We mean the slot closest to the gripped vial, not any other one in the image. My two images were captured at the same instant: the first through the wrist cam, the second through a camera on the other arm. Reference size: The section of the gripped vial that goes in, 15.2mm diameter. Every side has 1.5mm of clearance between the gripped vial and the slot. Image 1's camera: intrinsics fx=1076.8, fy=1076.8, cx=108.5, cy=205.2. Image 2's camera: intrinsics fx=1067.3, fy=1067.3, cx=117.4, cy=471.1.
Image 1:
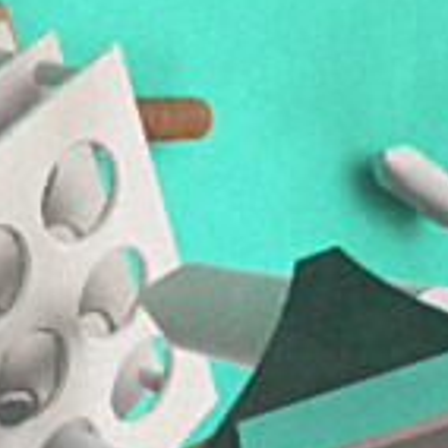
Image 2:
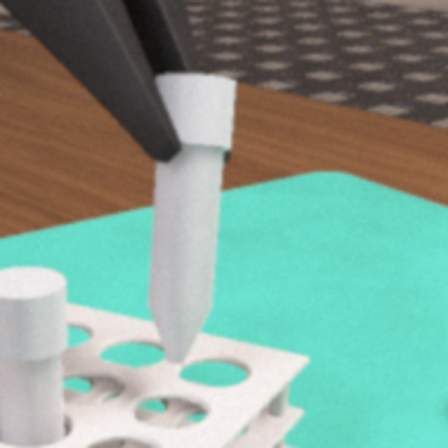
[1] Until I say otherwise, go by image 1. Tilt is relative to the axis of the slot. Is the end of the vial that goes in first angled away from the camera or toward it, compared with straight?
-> away
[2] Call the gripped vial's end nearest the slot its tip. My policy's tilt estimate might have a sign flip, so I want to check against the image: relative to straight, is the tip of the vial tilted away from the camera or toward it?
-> The tip is tilted away from the camera.
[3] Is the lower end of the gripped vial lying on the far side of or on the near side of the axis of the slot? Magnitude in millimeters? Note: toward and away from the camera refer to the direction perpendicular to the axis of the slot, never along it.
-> Near side, 4.5 mm
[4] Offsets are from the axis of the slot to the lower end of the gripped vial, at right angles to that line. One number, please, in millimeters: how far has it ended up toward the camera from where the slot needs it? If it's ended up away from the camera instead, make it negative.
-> +4.5 mm
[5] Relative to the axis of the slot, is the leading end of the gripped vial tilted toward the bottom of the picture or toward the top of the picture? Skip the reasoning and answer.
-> Down
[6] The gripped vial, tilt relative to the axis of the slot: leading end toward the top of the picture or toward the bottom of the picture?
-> Down
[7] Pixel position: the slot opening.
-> [115, 295]
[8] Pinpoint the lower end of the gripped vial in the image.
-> [146, 296]
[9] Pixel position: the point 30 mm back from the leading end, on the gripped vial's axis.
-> [259, 319]
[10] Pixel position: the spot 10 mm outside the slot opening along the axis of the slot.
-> [156, 311]
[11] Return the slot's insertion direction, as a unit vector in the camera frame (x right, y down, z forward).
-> [-0.74, -0.25, 0.62]
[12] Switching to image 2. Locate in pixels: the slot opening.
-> [169, 408]
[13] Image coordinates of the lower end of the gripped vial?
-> [175, 363]
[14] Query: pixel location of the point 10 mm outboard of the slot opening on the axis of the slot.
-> [170, 371]
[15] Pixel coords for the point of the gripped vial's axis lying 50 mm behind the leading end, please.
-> [190, 146]
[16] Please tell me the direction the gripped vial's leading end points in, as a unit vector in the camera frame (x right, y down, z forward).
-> [-0.06, 0.98, 0.21]
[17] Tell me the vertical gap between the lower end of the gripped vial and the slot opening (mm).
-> 9.9 mm
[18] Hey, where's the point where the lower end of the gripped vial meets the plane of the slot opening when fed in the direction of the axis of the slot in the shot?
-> [175, 399]
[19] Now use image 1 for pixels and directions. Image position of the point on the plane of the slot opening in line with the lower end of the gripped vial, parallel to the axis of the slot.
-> [105, 280]
